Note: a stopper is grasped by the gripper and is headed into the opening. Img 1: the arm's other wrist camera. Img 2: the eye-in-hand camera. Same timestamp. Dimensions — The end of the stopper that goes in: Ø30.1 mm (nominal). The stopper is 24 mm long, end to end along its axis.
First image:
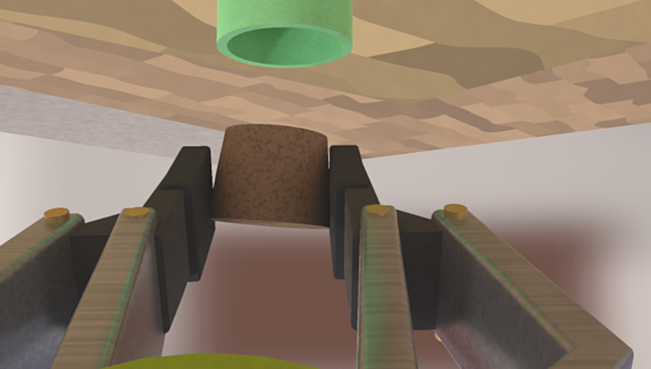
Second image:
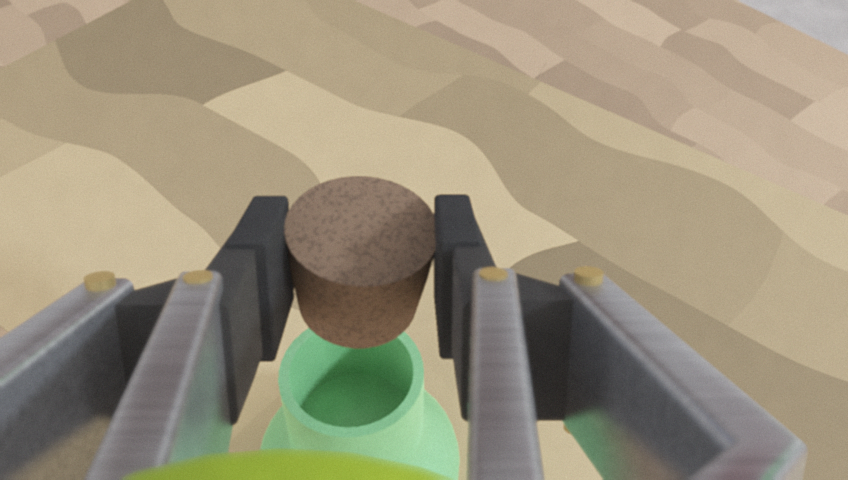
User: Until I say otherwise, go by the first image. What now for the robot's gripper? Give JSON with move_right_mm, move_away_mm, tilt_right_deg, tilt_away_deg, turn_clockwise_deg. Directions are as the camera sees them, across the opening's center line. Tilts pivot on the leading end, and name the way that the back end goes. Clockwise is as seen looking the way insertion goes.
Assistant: {"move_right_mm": 2.3, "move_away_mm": -4.8, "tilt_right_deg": 5, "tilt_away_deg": -1, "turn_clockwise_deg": 0}
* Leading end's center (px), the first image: (276, 134)
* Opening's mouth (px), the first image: (285, 47)
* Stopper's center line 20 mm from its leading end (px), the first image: (270, 209)
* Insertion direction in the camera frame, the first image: [-0.01, -0.99, 0.12]
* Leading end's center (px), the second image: (358, 300)
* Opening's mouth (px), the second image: (351, 372)
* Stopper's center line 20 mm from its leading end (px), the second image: (361, 240)
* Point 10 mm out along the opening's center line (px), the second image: (349, 348)
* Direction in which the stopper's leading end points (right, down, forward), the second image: [-0.10, 0.68, 0.72]
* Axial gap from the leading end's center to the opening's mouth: 22.2 mm
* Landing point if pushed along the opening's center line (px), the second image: (362, 355)
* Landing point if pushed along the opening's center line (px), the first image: (276, 53)
